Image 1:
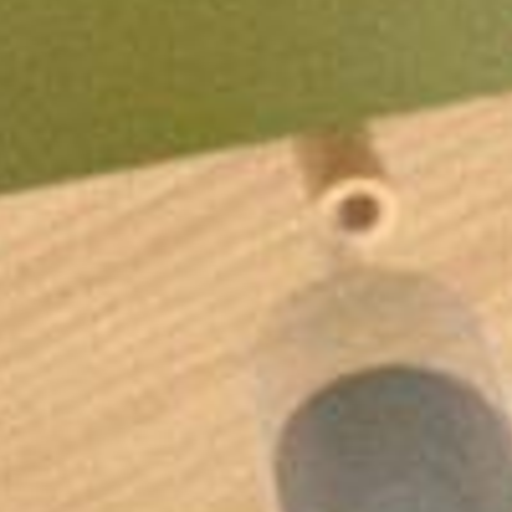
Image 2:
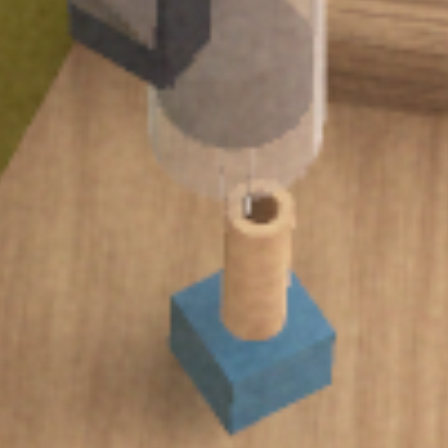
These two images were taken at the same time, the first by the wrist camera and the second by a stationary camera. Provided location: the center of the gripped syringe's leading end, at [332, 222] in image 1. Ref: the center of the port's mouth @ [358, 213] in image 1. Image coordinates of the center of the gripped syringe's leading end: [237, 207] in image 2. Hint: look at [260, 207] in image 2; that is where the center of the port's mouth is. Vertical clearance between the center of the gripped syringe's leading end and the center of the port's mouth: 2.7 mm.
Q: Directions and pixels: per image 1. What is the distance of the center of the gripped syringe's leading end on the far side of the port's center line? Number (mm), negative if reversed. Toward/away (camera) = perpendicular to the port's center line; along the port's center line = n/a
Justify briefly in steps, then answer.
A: Image 1: tip at [332, 222], port at [358, 213]
Image 2: tip at [237, 207], port at [260, 207]
Let g be the gap along the axis, d the offset away from image 1's camera, and s the offset to the right in image 1
s ≈ -2.5 mm
In image 1 it looks 0.0 mm out along the axis: 0.64 g + 0.77 d + 0.01 s = 0.0
In image 2 it looks -2.6 mm across the axis (right is positive): 0.98 d + 0.21 s = -2.6
Solving: g = 2.6 mm, d = -2.1 mm
=> -2.1
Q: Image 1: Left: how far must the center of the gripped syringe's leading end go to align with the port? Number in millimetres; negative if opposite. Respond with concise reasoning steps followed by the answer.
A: Tip at [332, 222], port at [358, 213]
Gap along the axis ≈ 2.7 mm
Pushed straight in, it lands at [326, 203]
Its miss has a component of 26.7 px left
Scale that way ≈ 10.88 px/mm
Offset = 26.7 / 10.88 = 2.5 mm
=> -2.5
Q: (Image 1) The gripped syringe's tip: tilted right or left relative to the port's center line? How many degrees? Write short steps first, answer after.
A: Tip at [332, 222]
30 mm back along its center line: [397, 485]
If it were straight, that would be at [420, 487]
The difference has a component of 21.5 px left
At about 13.64 px/mm, that's 21.5 / 13.64 = 1.6 mm
Its tail end leans asin(1.6 / 30) = 3° that way, so its tip points right
=> Right, 3°
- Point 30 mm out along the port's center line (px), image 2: [270, 60]
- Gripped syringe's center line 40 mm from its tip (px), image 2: [234, 20]
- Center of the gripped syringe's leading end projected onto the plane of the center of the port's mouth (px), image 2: [236, 220]
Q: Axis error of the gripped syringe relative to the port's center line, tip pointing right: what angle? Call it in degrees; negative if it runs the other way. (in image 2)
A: 2
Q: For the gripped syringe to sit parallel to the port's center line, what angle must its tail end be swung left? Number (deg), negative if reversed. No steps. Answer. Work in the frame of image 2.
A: -2
